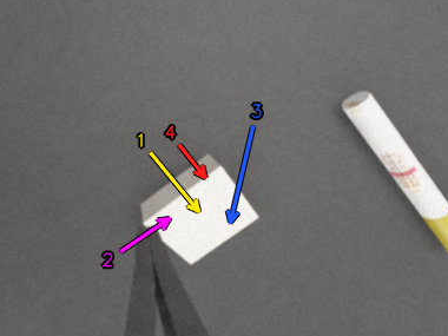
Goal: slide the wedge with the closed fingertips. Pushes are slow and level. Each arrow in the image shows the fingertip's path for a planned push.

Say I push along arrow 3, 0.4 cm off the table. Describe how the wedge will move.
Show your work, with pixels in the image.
The push goes from [252, 127] to [230, 221].
In the image, it goes mostly down.
The center of mass is at [195, 207].
The push's line passes right of the center of mass.
Pushing down, right of the center of mass, turns it clockwise.
Answer: It slides, and turns clockwise by about 30° (seen from above).
